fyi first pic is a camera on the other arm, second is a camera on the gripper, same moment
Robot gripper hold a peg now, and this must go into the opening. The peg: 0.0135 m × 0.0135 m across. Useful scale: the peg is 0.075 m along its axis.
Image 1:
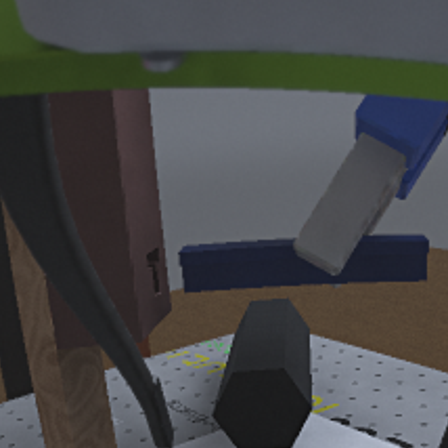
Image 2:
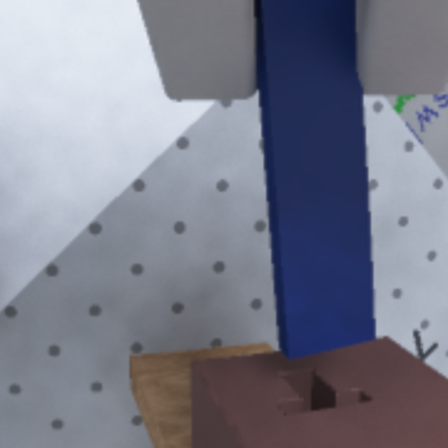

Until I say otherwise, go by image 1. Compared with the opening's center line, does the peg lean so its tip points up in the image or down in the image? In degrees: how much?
0.0°
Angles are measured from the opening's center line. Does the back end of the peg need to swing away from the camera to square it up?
No
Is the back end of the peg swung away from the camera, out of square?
Yes
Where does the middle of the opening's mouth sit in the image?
[155, 272]
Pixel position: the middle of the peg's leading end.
[183, 270]
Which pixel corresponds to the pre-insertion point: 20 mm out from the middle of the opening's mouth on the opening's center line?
[217, 267]
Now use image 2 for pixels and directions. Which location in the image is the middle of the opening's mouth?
[313, 388]
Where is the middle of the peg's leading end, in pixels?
[315, 334]
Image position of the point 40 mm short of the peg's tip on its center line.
[296, 64]
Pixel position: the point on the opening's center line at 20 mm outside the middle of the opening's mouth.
[317, 264]
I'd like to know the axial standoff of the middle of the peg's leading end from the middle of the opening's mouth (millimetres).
9 mm
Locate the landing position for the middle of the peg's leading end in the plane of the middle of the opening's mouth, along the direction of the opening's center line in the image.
[313, 388]
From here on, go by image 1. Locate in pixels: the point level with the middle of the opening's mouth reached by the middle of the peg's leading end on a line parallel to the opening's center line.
[155, 272]
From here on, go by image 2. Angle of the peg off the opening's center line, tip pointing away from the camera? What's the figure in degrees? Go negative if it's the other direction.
1.2
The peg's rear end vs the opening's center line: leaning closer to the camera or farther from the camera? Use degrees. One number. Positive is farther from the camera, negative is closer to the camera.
-1.2
